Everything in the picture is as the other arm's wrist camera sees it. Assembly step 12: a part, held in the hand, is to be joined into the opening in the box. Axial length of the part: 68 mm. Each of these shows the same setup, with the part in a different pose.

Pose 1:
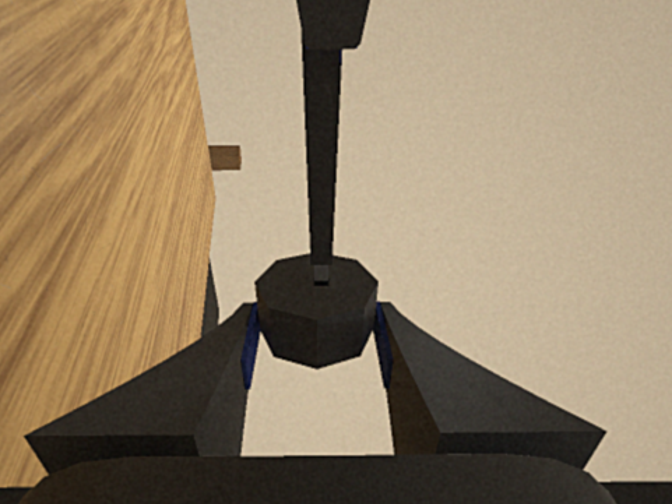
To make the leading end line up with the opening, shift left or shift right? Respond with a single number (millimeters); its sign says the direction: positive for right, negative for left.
0.0
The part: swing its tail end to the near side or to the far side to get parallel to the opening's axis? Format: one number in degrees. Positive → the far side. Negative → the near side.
0
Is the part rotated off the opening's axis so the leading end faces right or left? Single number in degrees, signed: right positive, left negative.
0
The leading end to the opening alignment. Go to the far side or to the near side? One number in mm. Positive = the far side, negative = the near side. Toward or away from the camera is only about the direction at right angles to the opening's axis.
0.0
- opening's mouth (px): (321, 281)
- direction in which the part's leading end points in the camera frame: [0.00, 0.79, 0.62]

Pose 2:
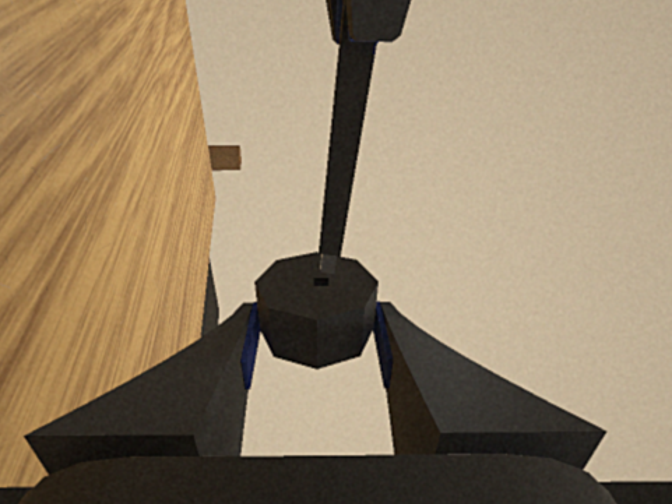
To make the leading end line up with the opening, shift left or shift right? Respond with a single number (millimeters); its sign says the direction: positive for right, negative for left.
-1.5
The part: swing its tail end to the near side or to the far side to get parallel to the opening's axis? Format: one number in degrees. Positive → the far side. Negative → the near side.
-14
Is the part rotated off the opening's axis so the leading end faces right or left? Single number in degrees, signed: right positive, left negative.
-7
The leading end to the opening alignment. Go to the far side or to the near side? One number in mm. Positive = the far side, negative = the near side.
0.0
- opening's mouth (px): (321, 281)
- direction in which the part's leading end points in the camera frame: [-0.12, 0.90, 0.41]

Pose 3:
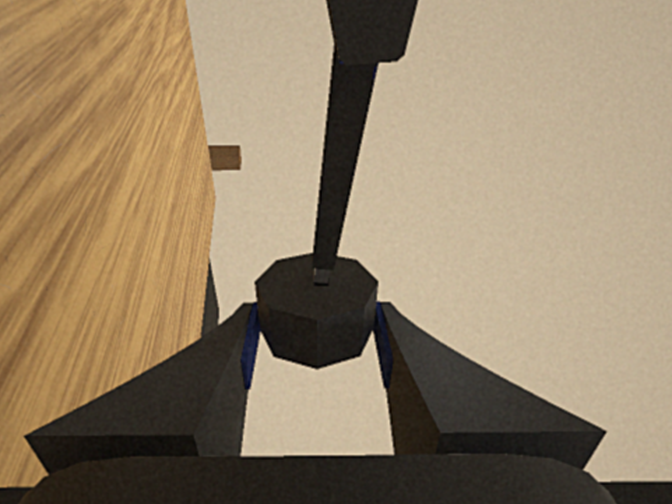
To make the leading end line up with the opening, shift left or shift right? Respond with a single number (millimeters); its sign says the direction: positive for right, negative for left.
0.2
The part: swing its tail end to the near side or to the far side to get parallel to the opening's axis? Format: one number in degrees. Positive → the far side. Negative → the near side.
9
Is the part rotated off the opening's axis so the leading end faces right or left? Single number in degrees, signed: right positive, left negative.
-7
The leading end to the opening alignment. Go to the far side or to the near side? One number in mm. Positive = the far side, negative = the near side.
1.2
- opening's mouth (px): (321, 281)
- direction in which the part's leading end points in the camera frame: [-0.12, 0.68, 0.73]

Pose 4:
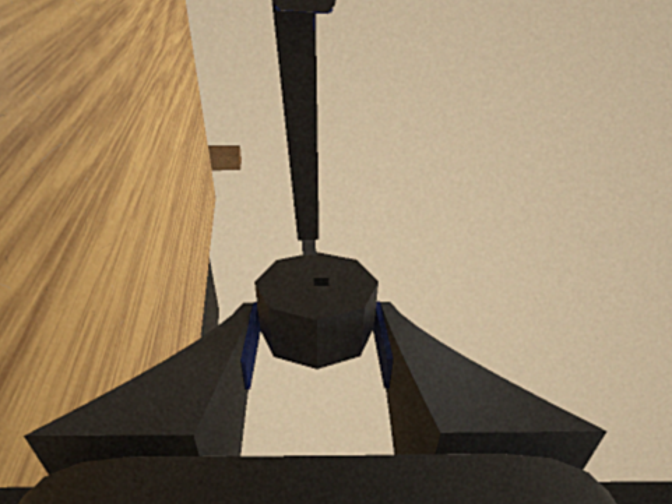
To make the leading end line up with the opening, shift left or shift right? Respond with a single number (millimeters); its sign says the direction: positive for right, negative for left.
3.0
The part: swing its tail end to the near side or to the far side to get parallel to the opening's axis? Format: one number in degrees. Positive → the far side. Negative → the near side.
5
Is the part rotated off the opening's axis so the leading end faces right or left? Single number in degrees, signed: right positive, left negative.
2
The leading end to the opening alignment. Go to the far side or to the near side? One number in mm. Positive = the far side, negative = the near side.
-4.1
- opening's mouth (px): (321, 281)
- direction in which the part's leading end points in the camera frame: [0.03, 0.73, 0.68]

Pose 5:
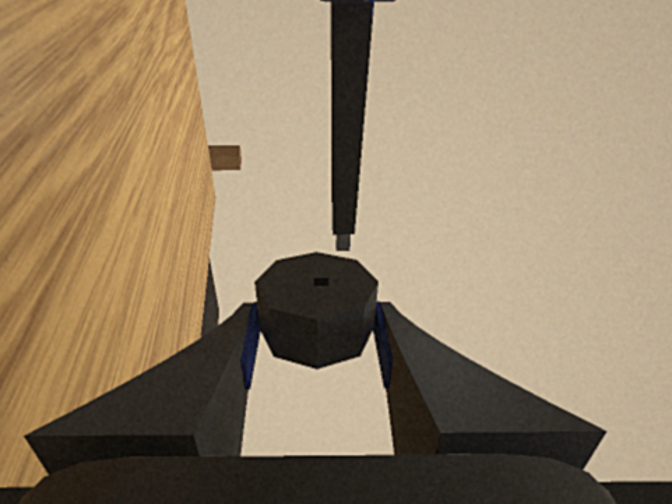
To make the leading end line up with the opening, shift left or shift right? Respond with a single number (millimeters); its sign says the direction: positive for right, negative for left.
-5.3
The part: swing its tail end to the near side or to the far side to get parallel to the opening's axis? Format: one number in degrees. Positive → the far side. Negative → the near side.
0
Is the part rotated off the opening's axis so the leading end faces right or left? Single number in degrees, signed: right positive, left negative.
0
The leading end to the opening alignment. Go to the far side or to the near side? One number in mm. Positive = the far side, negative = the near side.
-3.6
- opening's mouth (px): (321, 281)
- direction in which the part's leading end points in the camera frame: [0.00, 0.79, 0.62]
